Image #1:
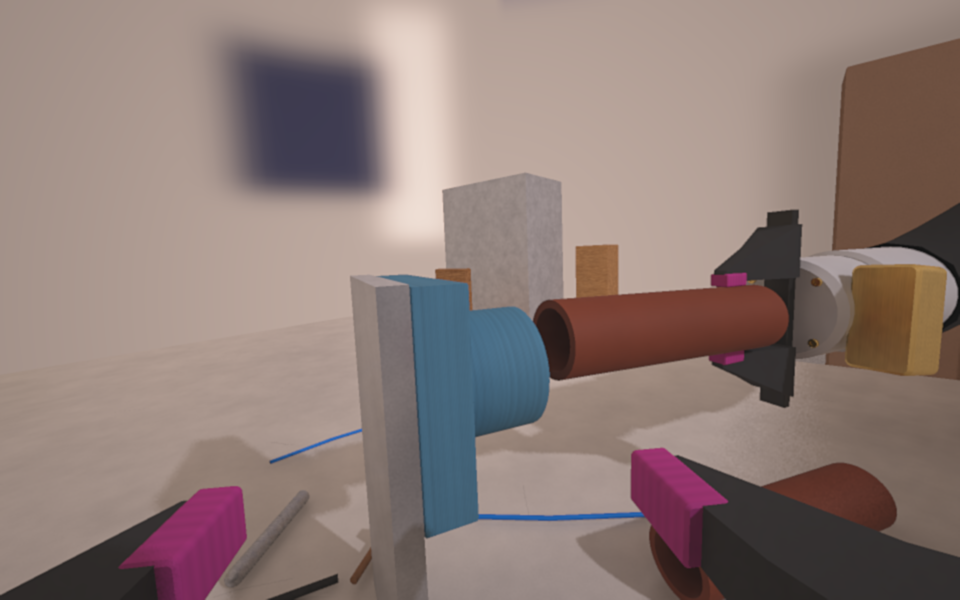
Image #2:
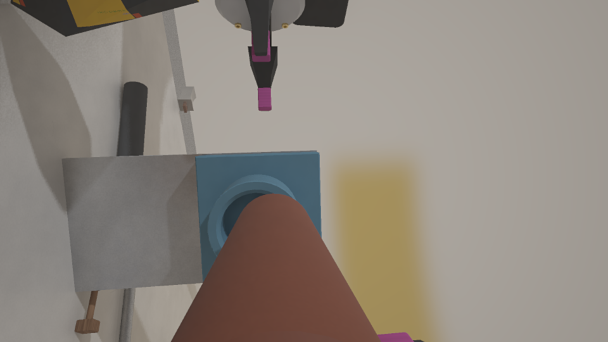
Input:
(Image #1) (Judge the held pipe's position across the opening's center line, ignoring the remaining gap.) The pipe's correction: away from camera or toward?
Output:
Away from the camera.

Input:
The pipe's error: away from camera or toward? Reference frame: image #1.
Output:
Toward the camera.

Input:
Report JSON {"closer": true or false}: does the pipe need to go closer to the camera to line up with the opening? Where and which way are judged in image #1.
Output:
{"closer": false}

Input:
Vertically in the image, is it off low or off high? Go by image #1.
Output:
High

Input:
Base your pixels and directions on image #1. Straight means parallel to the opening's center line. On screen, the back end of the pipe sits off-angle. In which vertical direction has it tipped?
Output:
Down

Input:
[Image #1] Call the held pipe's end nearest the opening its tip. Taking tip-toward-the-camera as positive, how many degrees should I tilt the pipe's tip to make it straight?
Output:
2 degrees
